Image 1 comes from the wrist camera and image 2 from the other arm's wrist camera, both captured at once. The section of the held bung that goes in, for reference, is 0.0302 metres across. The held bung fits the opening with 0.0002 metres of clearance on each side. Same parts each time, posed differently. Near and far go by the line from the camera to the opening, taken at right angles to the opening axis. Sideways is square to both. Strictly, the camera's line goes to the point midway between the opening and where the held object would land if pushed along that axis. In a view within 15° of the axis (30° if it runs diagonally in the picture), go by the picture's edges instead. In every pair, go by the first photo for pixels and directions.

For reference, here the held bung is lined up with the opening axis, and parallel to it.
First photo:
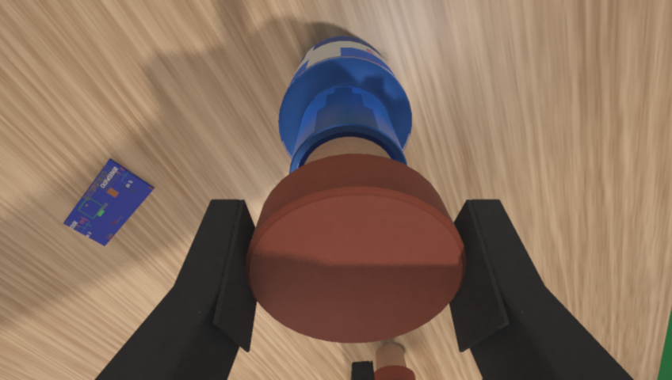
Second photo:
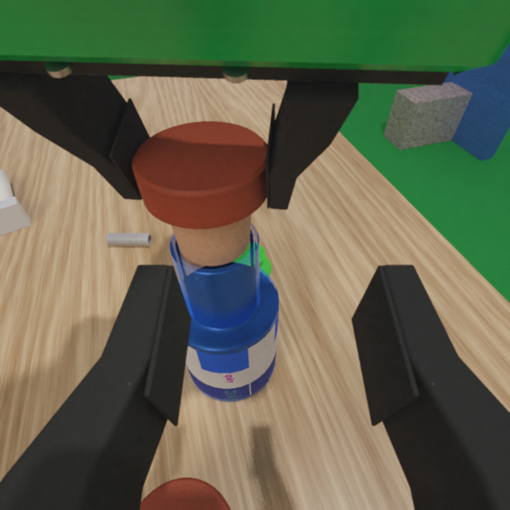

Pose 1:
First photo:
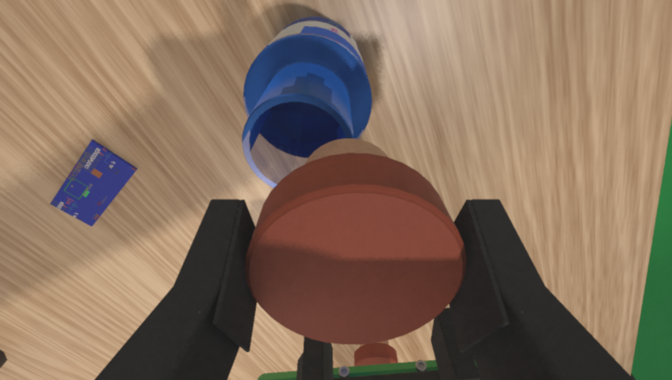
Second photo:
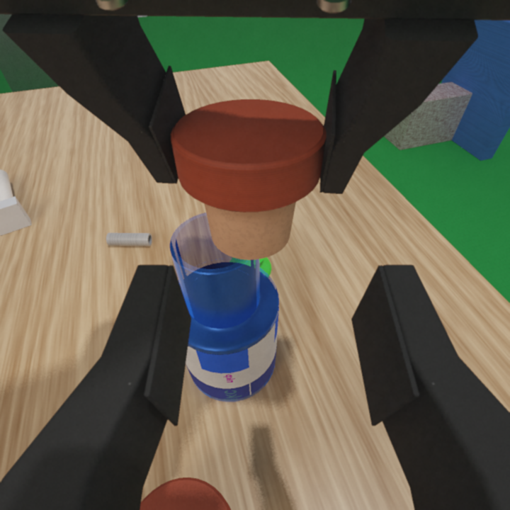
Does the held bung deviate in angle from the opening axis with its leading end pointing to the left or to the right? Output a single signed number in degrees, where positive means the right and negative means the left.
0.0

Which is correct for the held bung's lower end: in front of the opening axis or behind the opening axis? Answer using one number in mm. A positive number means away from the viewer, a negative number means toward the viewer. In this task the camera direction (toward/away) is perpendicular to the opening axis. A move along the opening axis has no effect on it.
+4.0
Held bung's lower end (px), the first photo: (348, 182)
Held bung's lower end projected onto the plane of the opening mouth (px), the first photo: (347, 164)

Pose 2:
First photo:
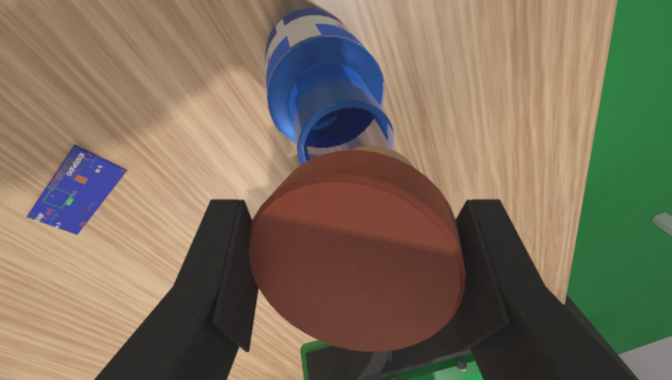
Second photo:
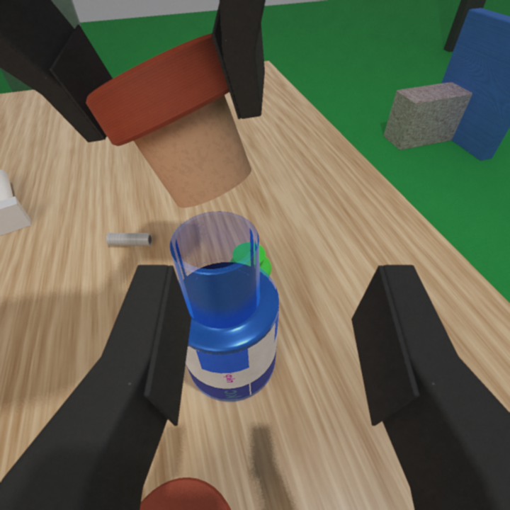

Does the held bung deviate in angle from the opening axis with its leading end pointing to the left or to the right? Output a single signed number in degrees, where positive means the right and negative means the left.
+17.6
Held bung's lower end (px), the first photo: (373, 190)
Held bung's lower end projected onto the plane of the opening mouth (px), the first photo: (353, 146)

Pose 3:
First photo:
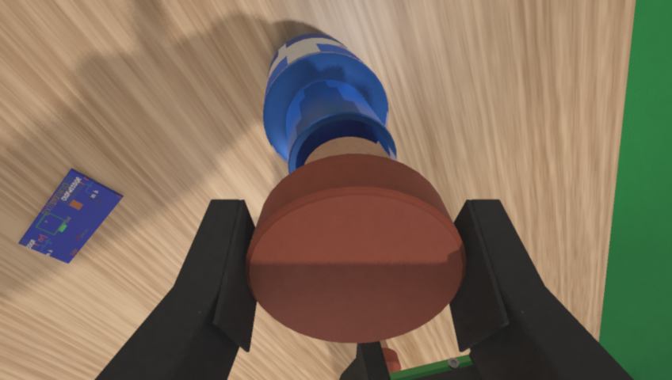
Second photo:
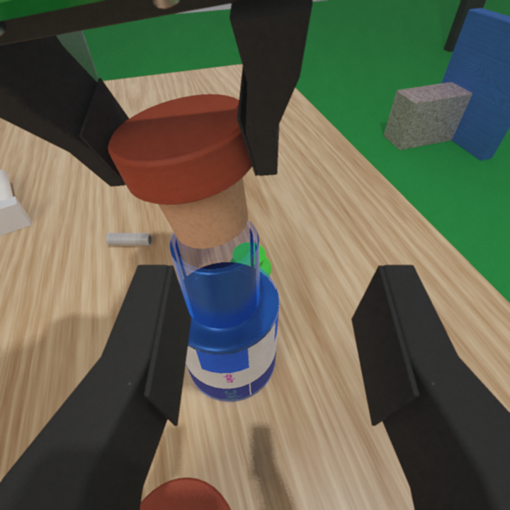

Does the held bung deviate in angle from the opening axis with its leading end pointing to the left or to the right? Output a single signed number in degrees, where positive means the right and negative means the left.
+8.1

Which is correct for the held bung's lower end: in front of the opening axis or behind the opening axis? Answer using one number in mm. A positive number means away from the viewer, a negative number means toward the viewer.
0.0
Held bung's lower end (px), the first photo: (348, 180)
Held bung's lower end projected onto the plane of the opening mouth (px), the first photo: (343, 166)
